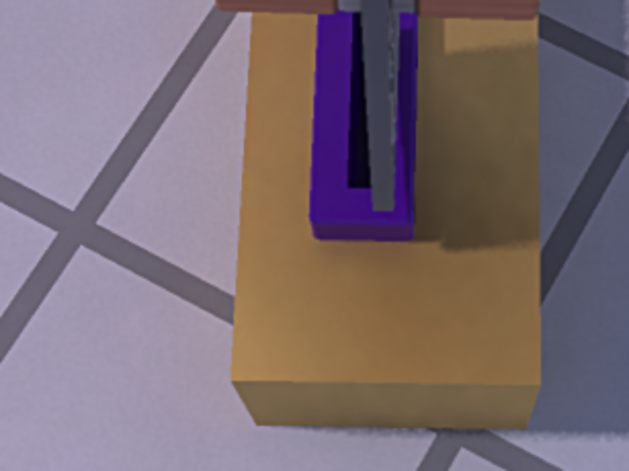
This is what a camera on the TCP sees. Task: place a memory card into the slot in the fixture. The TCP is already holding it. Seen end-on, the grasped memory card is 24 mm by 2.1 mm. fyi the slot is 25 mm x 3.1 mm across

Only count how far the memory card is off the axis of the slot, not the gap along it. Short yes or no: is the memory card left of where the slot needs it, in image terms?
No

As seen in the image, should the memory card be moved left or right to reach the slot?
Left

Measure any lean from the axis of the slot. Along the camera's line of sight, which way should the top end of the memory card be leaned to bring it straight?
Toward the camera

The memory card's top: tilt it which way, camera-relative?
Toward the camera.

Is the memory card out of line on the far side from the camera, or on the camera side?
On the camera side, 5.7 mm.

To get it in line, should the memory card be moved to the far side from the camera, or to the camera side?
To the far side from the camera, 5.7 mm.

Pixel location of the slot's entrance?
[364, 82]

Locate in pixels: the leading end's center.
[386, 114]

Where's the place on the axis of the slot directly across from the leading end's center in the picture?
[363, 67]

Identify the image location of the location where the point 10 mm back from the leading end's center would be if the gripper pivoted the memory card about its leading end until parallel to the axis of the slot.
[382, 54]

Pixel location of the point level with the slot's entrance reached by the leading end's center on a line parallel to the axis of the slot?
[387, 128]
